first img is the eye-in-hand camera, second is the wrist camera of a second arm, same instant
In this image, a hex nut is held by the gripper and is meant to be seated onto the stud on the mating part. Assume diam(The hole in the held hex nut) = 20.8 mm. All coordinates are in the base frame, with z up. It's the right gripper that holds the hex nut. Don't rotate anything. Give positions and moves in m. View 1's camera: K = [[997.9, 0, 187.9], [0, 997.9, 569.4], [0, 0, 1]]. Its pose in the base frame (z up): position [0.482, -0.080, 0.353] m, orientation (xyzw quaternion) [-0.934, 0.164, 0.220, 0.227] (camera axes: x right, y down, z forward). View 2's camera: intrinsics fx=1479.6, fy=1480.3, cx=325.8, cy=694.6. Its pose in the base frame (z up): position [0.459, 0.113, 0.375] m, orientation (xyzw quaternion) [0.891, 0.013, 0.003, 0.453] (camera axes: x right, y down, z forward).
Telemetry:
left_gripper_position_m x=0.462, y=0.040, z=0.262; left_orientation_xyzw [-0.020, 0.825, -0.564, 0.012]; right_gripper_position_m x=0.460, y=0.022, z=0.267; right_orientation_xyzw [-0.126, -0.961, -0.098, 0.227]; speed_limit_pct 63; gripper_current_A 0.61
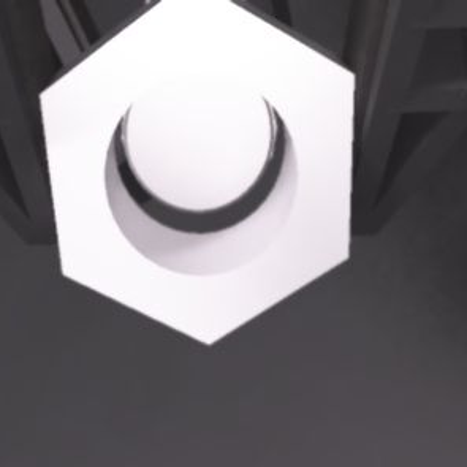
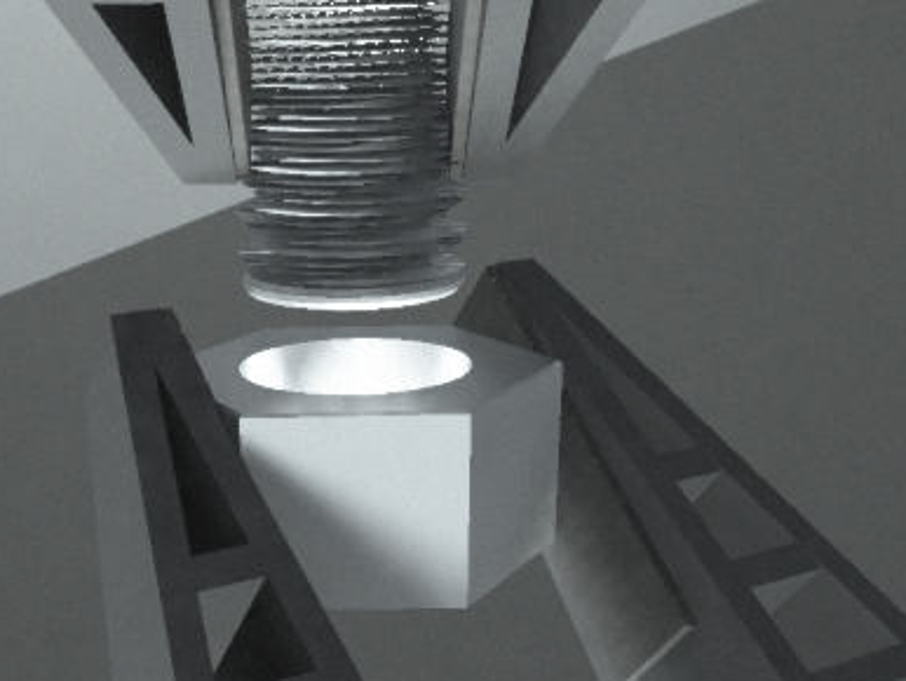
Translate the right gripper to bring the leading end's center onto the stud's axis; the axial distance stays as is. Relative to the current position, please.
x=0.000, y=0.000, z=0.000
